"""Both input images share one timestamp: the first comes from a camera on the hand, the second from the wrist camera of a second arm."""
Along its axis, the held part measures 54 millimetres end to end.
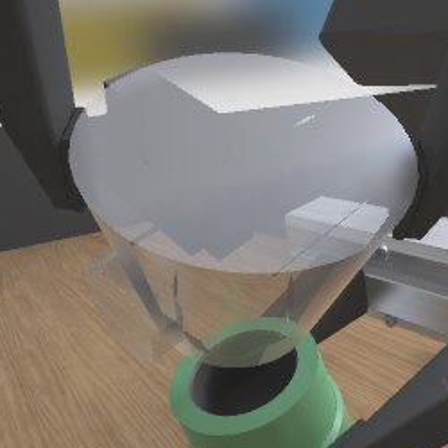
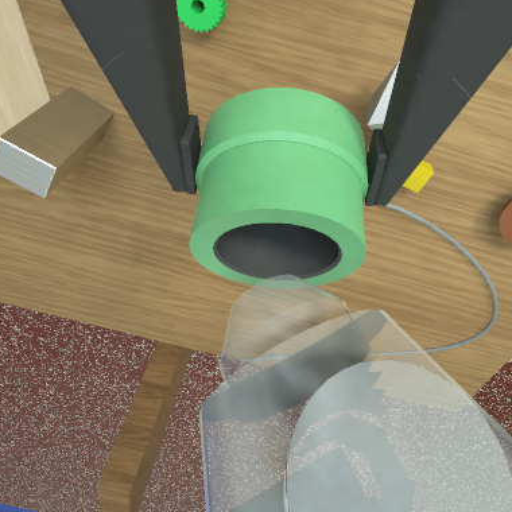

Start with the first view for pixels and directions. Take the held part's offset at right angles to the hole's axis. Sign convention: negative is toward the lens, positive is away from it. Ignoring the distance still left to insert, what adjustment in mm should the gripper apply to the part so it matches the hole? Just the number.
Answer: -2
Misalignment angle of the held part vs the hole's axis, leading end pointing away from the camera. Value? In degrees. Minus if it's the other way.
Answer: +24
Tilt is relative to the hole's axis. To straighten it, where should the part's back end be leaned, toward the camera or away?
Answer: It should be leaned away from the camera.
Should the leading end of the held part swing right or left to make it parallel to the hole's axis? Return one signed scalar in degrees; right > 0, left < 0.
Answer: +15
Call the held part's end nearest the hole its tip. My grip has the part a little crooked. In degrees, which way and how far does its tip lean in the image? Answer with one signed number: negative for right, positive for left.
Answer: 15°
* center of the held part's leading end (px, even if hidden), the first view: [230, 330]
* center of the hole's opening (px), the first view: [242, 369]
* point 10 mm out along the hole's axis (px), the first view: [228, 336]
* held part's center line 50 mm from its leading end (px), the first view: [245, 157]
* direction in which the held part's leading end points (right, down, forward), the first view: [-0.07, 0.70, 0.71]
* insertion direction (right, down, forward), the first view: [0.31, 0.84, 0.44]
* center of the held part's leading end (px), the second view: [265, 296]
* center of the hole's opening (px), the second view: [277, 255]
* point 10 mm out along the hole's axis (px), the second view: [274, 302]
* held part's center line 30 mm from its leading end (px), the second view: [346, 467]
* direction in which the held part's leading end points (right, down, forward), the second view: [-0.44, -0.71, 0.54]
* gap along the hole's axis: 10 mm
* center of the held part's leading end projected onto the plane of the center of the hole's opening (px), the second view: [269, 250]
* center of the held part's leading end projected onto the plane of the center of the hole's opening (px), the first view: [243, 361]
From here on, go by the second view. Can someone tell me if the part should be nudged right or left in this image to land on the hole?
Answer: It should be nudged right.
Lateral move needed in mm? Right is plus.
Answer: 2 mm
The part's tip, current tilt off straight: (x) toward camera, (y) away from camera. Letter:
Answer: y
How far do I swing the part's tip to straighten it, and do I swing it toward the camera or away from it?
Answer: 5°, toward the camera
